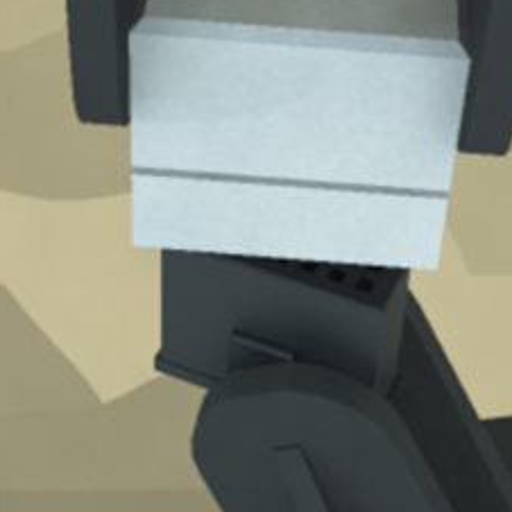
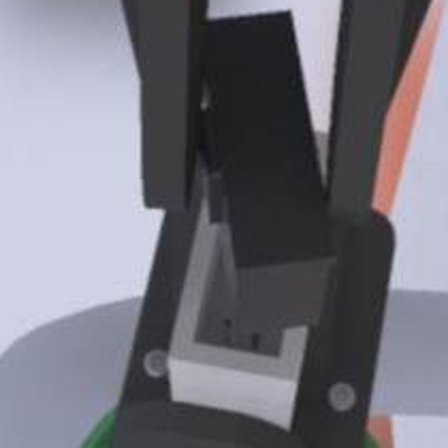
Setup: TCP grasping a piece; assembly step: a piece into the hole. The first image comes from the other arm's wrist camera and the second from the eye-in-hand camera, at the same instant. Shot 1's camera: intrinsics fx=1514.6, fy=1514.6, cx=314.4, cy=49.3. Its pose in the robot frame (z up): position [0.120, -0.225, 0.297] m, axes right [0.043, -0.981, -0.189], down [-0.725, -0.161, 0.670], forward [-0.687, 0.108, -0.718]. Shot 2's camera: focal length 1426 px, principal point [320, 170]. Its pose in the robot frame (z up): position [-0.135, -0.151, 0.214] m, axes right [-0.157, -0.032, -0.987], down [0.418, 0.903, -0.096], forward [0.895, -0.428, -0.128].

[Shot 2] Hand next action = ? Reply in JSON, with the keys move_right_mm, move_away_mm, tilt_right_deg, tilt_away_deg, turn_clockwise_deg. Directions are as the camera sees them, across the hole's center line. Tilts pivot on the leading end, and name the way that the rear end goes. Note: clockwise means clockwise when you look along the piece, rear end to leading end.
{"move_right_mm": 0.0, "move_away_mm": 0.0, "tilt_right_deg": 0, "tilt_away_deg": 0, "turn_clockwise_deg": 19}
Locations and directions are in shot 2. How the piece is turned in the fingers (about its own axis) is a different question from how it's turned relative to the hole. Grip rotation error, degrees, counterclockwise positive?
+13°
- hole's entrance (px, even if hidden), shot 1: [289, 208]
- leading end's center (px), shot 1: [286, 246]
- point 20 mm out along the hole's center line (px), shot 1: [279, 343]
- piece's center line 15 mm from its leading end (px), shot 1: [279, 345]
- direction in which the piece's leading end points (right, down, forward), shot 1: [0.06, -0.79, -0.62]
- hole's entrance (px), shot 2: [258, 242]
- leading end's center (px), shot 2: [259, 222]
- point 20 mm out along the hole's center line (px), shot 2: [263, 162]
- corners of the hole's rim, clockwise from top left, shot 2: [238, 133], [319, 148], [279, 358], [192, 342]
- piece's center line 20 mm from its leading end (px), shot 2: [264, 136]
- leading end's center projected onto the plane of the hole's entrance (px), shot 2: [258, 242]
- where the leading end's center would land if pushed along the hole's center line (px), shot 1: [289, 208]
